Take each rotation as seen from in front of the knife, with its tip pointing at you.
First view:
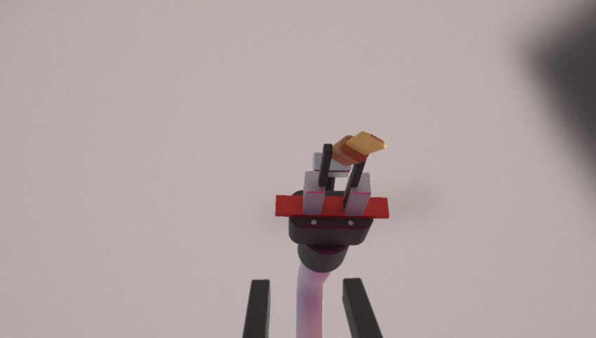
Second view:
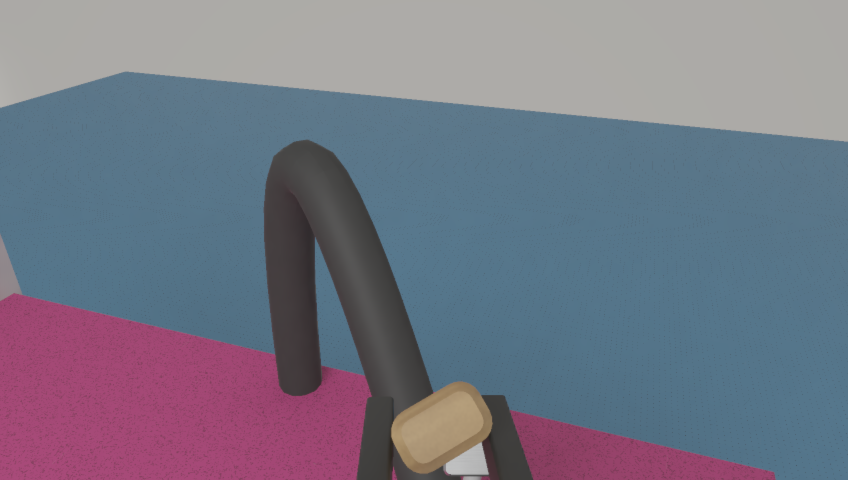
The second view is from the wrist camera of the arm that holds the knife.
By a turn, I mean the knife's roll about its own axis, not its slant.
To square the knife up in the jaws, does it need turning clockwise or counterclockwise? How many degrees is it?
Counterclockwise, 29°
